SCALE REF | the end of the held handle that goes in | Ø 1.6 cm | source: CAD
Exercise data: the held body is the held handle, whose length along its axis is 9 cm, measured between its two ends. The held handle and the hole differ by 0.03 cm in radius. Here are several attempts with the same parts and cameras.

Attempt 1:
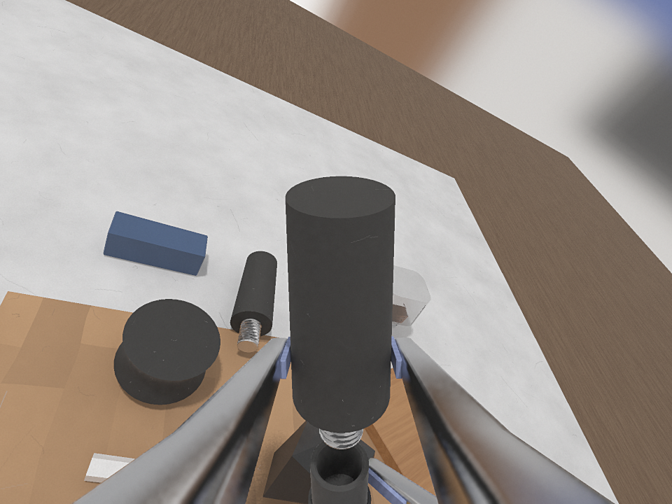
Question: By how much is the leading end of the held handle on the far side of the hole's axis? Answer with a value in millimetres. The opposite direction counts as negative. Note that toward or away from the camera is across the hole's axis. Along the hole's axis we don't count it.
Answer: 5.4

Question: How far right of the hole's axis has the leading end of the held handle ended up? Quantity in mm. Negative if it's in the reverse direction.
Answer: 0.8

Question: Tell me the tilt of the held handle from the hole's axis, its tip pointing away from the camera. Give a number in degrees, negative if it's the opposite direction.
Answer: 0

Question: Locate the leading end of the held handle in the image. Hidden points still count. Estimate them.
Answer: [341, 430]

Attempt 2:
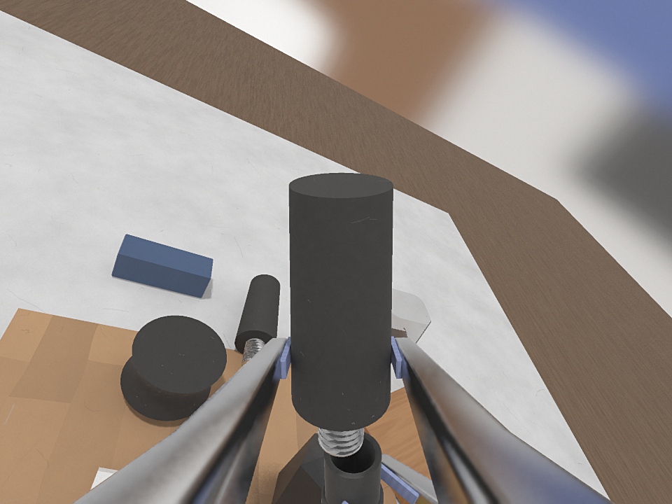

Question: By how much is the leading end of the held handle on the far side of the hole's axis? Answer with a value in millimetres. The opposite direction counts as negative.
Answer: -3.8

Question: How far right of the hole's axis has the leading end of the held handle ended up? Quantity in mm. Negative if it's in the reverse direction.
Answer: -4.2

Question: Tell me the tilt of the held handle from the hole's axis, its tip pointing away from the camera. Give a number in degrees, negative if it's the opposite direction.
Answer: -1

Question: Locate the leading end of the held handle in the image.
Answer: [340, 439]

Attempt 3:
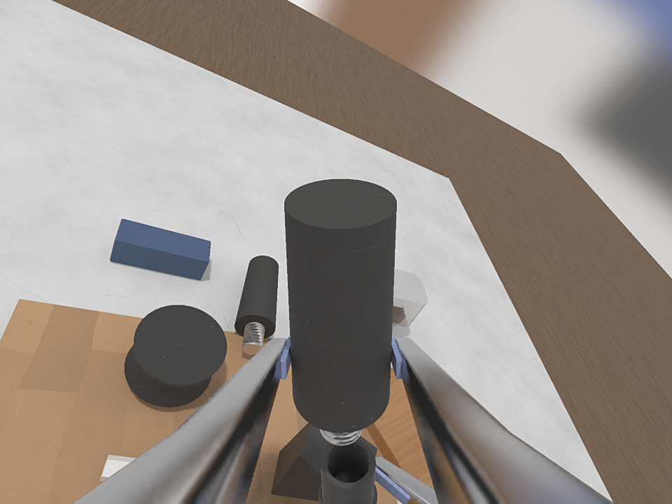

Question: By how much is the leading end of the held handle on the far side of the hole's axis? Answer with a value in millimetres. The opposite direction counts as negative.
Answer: 0.4

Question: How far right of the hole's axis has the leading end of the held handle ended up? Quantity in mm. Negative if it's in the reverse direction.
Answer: -2.6

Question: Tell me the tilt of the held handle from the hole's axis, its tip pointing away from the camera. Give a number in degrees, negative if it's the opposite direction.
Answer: 3

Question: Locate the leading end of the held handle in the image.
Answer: [341, 426]

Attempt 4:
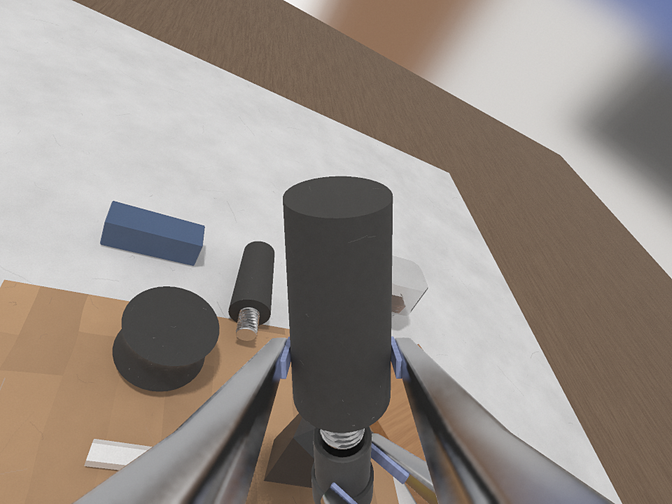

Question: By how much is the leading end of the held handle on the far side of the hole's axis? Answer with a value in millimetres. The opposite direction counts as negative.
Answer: 0.0

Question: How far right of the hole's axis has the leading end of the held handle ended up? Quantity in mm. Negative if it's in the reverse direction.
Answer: 0.0

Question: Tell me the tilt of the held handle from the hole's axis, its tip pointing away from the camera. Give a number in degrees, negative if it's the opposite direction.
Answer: 0

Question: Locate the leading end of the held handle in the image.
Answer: [342, 430]

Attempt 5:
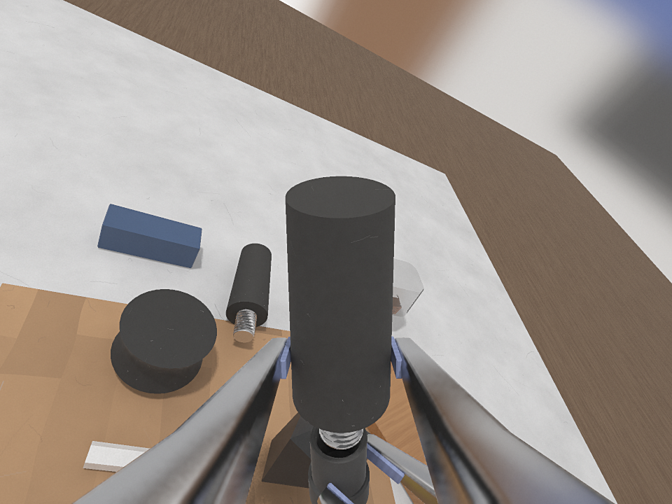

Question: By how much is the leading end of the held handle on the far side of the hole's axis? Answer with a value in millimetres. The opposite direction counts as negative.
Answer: -1.6

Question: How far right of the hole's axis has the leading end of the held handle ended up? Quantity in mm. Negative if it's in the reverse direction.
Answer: 1.0

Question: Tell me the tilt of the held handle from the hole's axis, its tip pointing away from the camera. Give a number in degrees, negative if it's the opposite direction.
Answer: 0

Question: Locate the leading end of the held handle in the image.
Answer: [341, 430]
